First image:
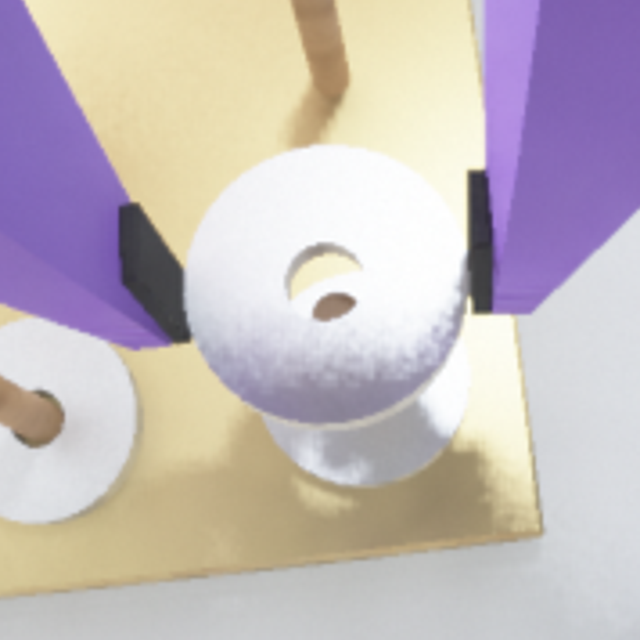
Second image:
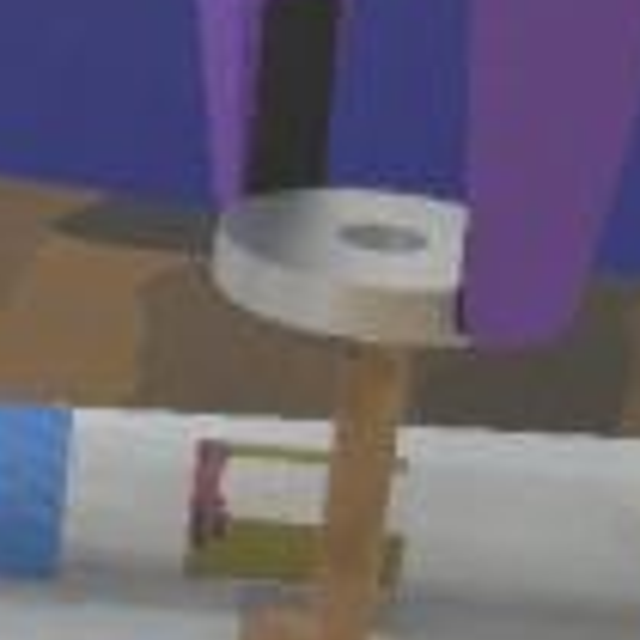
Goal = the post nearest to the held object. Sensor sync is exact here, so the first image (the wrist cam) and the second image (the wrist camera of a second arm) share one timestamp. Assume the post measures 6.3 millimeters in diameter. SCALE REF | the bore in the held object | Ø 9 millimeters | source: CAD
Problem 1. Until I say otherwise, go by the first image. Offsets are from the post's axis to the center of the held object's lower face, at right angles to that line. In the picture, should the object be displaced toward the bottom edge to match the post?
Yes
